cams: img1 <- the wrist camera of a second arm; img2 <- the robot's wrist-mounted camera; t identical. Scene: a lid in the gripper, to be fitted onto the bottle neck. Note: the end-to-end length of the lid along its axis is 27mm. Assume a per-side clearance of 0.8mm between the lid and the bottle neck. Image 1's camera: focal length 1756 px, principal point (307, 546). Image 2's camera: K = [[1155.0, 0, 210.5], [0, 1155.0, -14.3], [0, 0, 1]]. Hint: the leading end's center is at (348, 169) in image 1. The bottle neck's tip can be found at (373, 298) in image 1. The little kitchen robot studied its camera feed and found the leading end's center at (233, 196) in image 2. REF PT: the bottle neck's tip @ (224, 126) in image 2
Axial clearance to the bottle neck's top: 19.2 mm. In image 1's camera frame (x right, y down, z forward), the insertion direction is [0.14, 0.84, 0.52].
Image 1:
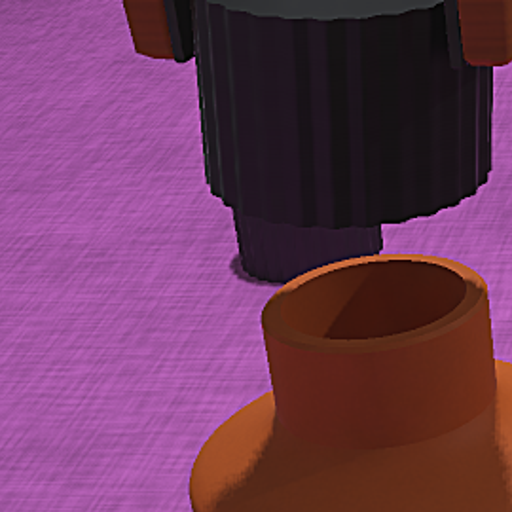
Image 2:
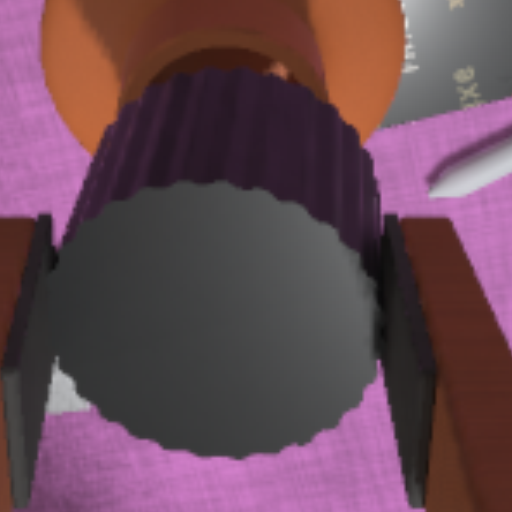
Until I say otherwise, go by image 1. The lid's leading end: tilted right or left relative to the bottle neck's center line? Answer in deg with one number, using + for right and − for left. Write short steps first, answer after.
Leading end at (348, 169)
20 mm back along its center line: (342, 23)
If it were straight, that would be at (328, 22)
The difference has a component of 14.4 px right
At about 7.72 px/mm, that's 14.4 / 7.72 = 1.9 mm
Its back end leans asin(1.9 / 20) = 5° that way, so its leading end points left
Final answer: -5

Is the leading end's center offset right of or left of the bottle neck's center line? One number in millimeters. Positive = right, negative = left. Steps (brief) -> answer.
Leading end at (348, 169), bottle neck at (373, 298)
Gap along the axis ≈ 19.2 mm
Pushed straight on, it lands at (365, 298)
Its miss has a component of 7.4 px left
Scale that way ≈ 7.07 px/mm
Offset = 7.4 / 7.07 = 1.0 mm
Final answer: -1.0

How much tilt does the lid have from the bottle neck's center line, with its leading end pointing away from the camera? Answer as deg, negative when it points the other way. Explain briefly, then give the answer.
Leading end at (348, 169)
20 mm back along its center line: (342, 23)
If it were straight, that would be at (328, 22)
The difference has a component of 2.1 px toward the camera
At about 2.09 px/mm, that's 2.1 / 2.09 = 1.0 mm
Its back end leans asin(1.0 / 20) = 3° that way, so its leading end points away from the camera
Final answer: 3
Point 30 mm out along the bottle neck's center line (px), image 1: (345, 91)
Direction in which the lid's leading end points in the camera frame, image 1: [0.05, 0.82, 0.57]
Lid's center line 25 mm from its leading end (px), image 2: (213, 317)
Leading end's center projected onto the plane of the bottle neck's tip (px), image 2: (230, 124)
